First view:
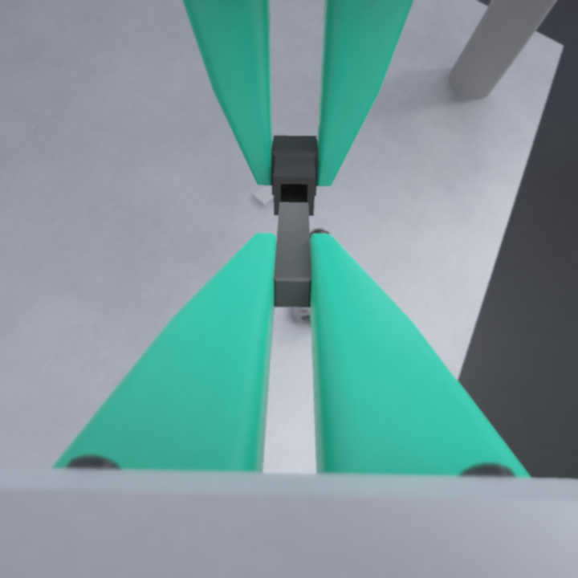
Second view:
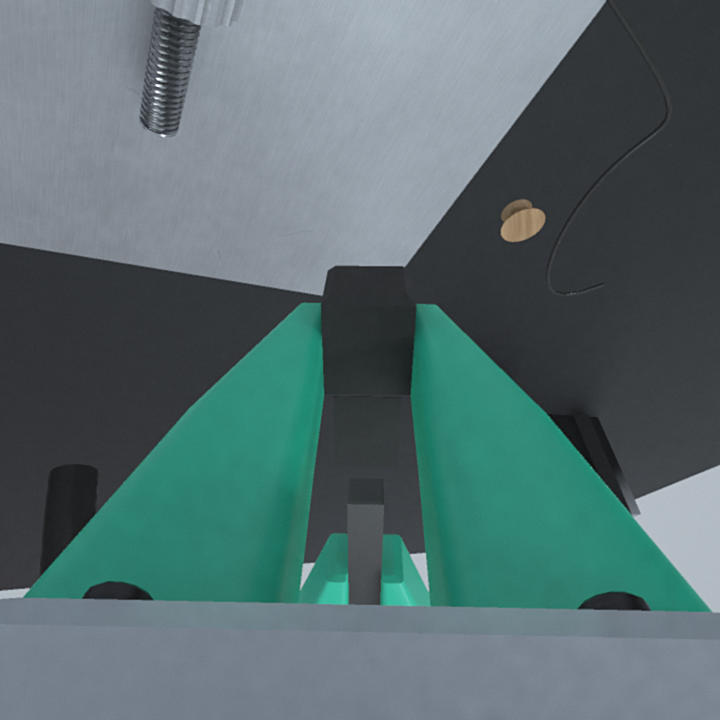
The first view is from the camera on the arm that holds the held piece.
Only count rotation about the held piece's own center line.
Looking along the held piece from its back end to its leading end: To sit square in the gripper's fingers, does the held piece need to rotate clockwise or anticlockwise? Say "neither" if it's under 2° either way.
neither
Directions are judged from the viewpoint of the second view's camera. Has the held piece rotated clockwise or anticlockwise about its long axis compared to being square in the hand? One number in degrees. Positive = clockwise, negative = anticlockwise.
0
